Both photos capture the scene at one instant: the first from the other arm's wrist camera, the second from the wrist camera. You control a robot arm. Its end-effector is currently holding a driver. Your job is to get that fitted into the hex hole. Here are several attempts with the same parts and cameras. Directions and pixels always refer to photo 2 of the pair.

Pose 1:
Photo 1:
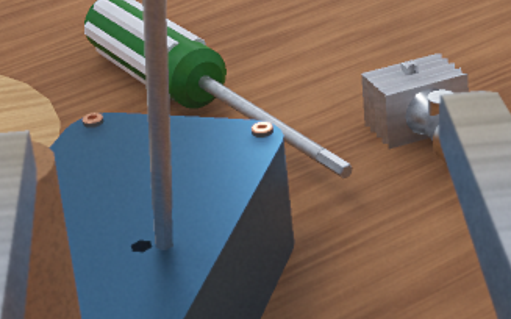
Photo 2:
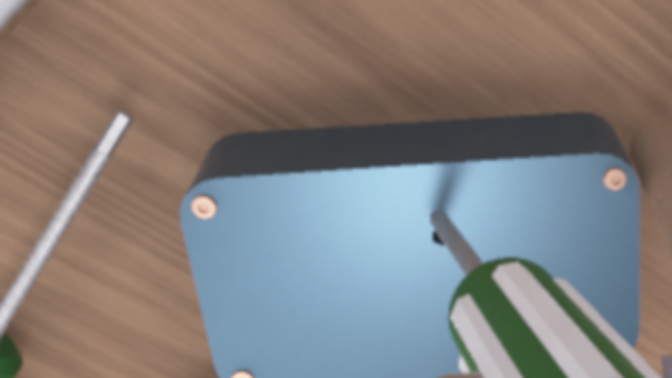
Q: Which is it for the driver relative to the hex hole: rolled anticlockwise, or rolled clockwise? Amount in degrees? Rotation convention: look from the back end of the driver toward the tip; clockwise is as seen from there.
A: Clockwise, 4.7 degrees
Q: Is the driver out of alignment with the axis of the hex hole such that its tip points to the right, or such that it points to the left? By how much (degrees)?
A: Left, 8.3 degrees
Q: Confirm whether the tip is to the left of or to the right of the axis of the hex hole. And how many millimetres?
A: Left, 0.6 mm
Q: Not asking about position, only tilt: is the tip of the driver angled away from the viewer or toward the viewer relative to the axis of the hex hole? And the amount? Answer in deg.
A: Away, 10.5 degrees
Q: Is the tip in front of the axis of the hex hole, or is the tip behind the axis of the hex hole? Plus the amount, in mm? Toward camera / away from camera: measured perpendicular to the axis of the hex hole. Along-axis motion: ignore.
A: In front, 4.6 mm

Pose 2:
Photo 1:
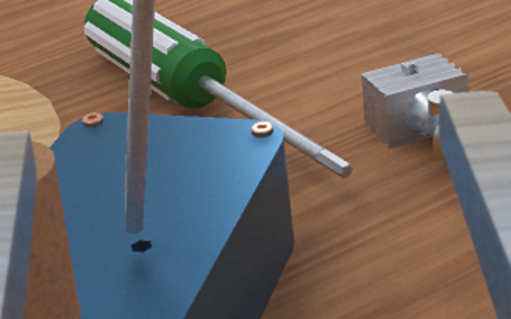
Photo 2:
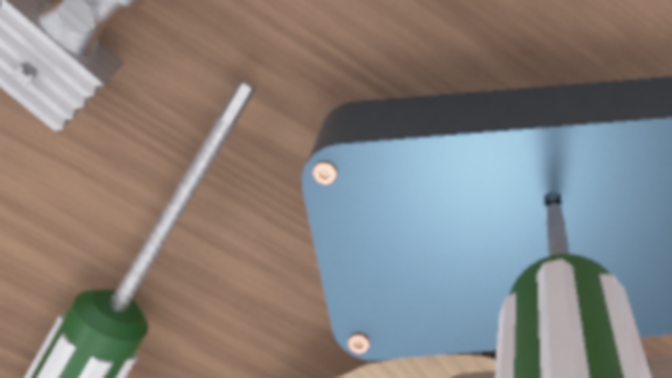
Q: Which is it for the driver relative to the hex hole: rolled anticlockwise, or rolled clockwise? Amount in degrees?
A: 0.0 degrees
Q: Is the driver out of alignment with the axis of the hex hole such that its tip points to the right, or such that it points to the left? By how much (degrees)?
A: Right, 0.1 degrees
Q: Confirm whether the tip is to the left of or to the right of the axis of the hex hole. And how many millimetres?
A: 0.0 mm
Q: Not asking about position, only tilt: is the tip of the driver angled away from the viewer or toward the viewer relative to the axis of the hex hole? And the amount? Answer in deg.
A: Away, 11.2 degrees
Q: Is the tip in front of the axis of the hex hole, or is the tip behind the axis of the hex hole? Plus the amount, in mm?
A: Behind, 1.1 mm
